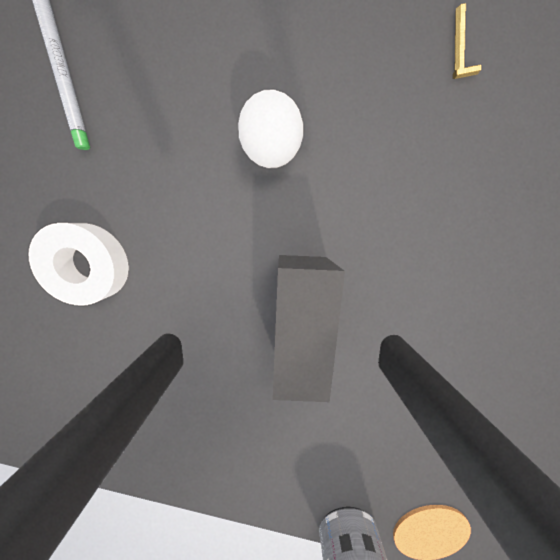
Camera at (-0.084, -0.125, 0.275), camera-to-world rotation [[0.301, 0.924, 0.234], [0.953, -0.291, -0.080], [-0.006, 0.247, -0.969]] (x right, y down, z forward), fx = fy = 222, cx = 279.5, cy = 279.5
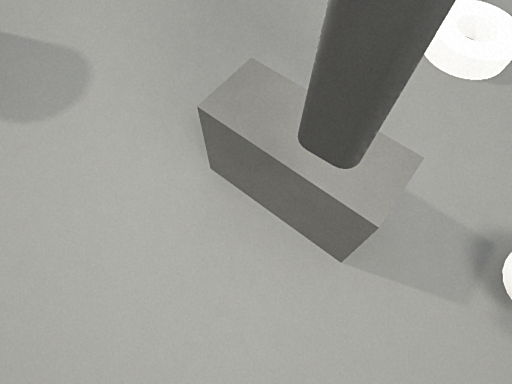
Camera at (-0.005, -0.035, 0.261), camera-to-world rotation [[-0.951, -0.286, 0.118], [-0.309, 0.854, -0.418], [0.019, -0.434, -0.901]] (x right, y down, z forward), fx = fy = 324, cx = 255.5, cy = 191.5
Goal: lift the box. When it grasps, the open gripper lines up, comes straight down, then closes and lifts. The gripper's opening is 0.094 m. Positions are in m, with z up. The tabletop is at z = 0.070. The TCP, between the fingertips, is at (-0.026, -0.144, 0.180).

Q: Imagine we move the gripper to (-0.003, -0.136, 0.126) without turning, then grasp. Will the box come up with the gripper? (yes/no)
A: yes

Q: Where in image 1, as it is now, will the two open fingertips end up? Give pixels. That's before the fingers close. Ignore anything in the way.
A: (236, 335) and (364, 335)

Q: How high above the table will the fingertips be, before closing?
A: 0.056 m

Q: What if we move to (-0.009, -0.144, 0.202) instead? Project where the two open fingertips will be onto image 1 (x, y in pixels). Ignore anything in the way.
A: (177, 417) and (410, 419)

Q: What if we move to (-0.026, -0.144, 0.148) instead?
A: (205, 322) and (356, 323)

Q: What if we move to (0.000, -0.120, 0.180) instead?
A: (247, 384) and (435, 385)

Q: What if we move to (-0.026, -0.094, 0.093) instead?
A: (281, 278) and (393, 278)

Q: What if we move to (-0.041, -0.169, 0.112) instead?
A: (182, 295) and (305, 296)

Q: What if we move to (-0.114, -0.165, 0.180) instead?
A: (45, 179) and (282, 180)

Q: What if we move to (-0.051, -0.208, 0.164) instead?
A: (69, 327) and (240, 328)
